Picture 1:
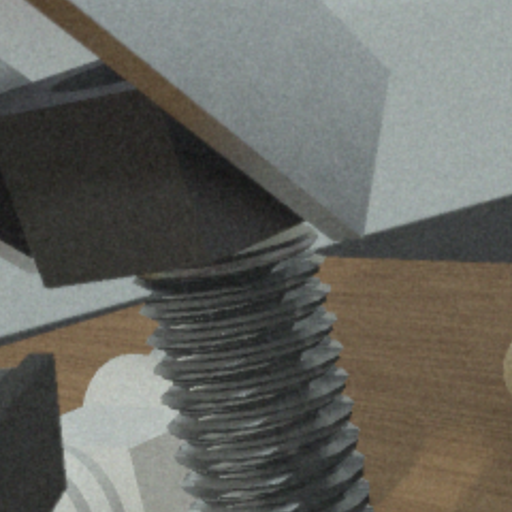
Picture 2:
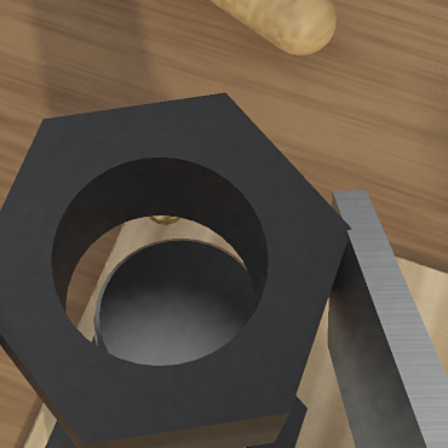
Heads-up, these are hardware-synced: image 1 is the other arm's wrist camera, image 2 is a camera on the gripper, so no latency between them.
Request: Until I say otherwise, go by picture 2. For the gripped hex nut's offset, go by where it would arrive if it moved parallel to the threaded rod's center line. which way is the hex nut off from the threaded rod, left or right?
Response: left

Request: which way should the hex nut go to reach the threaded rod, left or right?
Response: right

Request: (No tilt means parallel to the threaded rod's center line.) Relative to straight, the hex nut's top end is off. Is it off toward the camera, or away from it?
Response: toward

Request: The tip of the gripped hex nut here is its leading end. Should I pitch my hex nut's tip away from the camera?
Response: No.

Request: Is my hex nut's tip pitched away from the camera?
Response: Yes.
